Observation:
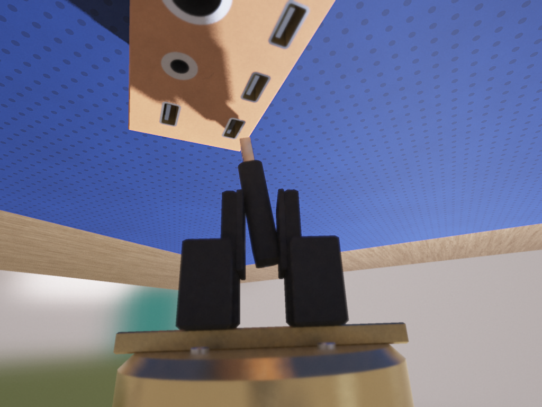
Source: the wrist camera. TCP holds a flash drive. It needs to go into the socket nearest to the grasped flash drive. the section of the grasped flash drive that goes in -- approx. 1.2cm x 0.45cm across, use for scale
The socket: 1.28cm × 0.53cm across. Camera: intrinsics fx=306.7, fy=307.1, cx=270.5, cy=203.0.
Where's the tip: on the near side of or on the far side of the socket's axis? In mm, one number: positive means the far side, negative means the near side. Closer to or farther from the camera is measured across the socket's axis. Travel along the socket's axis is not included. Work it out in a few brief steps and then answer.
Tip at [245, 145], socket at [233, 129]
Gap along the axis ≈ 6.5 mm
Pushed straight in, it lands at [245, 132]
Its miss has a component of 2.9 px to the far side
Scale that way ≈ 1.41 px/mm
Offset = 2.9 / 1.41 = 2.1 mm
Answer: 2.1
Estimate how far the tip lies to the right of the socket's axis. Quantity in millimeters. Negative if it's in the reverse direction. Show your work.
Tip at [245, 145], socket at [233, 129]
Gap along the axis ≈ 6.5 mm
Pushed straight in, it lands at [245, 132]
Its miss has a component of 12.3 px right
Scale that way ≈ 2.38 px/mm
Offset = 12.3 / 2.38 = 5.2 mm
Answer: 5.2
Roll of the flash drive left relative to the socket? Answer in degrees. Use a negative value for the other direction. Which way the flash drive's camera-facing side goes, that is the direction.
22
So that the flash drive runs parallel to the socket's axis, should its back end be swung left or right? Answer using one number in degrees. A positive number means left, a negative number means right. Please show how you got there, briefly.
Tip at [245, 145]
30 mm back along its center line: [258, 211]
If it were straight, that would be at [245, 212]
The difference has a component of 12.4 px right
At about 2.62 px/mm, that's 12.4 / 2.62 = 4.7 mm
Its back end leans asin(4.7 / 30) = 9° that way, so its tip points left
Answer: 9
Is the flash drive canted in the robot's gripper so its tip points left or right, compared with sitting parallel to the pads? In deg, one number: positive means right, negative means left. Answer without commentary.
-9
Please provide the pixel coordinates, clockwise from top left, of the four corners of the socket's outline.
[231, 118], [244, 121], [234, 138], [223, 135]
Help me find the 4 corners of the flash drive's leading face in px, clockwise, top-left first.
[239, 138], [250, 136], [251, 152], [241, 153]
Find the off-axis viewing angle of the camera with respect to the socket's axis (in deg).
54
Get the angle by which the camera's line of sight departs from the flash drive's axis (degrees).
57
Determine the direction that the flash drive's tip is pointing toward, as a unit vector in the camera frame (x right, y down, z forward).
[-0.19, -0.91, 0.36]
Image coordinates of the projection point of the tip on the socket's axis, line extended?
[233, 142]
